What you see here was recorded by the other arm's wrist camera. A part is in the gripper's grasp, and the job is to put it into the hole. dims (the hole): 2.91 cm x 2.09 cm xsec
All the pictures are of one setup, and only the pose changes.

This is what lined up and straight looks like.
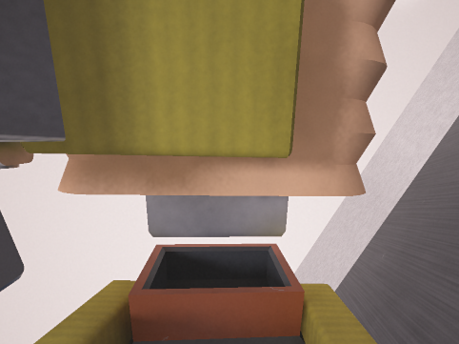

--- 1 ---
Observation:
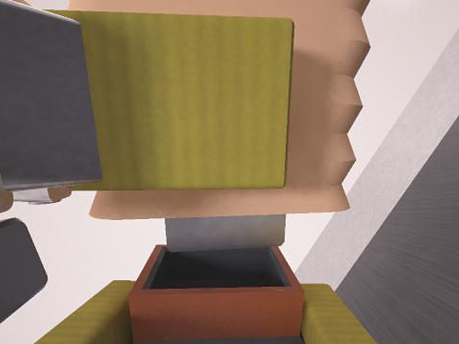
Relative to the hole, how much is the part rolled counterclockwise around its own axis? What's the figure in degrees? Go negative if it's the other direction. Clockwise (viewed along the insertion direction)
4

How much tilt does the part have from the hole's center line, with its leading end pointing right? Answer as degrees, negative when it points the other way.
1

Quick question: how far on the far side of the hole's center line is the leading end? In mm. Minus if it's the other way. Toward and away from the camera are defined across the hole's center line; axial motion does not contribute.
7.2

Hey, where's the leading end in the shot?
(223, 236)

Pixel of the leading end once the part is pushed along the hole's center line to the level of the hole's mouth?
(223, 252)
